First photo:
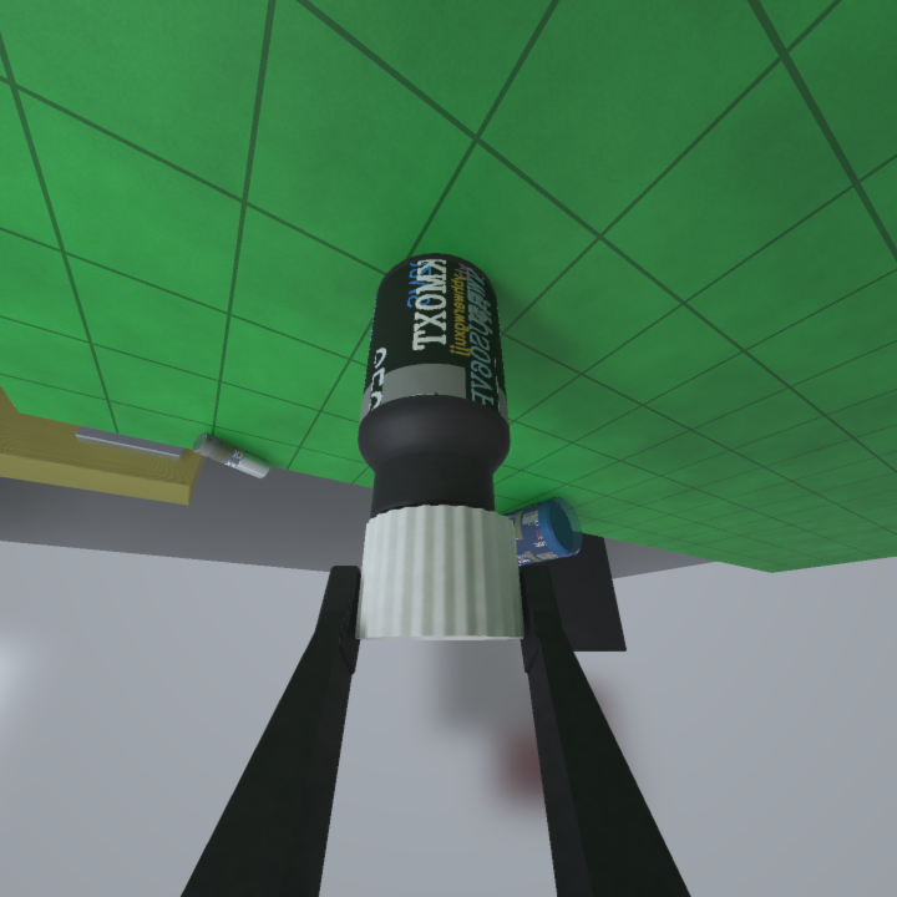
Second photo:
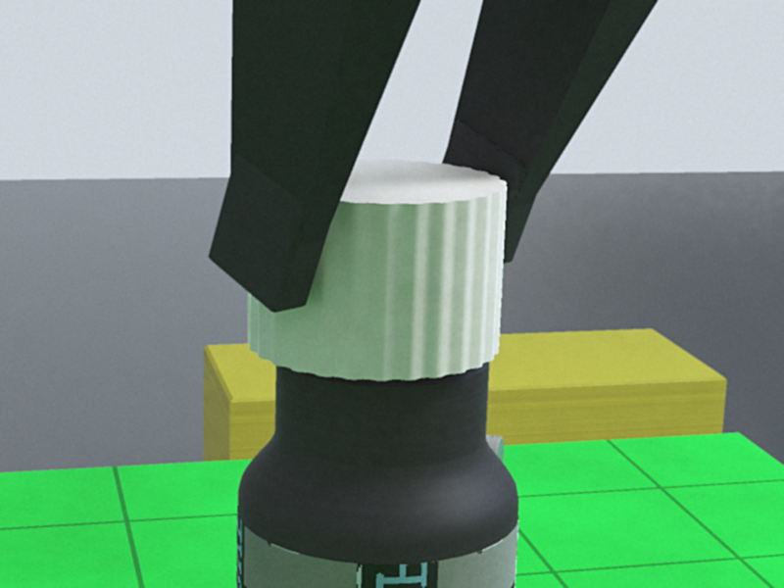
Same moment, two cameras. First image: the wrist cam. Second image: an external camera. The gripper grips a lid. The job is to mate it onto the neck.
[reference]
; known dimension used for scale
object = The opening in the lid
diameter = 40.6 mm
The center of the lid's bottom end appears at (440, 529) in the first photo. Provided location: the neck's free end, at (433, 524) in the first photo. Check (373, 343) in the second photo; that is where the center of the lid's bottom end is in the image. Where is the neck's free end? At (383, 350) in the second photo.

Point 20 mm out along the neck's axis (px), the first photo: (432, 592)
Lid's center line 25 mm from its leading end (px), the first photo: (440, 619)
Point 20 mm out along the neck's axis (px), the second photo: (386, 242)
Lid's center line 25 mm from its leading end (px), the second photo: (377, 206)
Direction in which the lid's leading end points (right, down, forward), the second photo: [-0.03, 0.97, 0.24]
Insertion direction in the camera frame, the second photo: [-0.03, 0.97, 0.24]
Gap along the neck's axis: 2 mm
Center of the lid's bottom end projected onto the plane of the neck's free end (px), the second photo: (372, 352)
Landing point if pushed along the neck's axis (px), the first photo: (440, 524)

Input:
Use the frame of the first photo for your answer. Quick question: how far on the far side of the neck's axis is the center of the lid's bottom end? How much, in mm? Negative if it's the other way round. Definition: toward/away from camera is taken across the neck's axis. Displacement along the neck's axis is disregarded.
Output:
0

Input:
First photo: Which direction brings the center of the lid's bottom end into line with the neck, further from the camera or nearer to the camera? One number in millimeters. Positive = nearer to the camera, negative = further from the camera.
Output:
0

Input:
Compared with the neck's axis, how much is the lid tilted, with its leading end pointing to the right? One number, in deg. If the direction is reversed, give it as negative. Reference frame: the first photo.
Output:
0

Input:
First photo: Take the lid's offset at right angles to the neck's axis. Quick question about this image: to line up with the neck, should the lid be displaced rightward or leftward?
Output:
It should be displaced leftward.
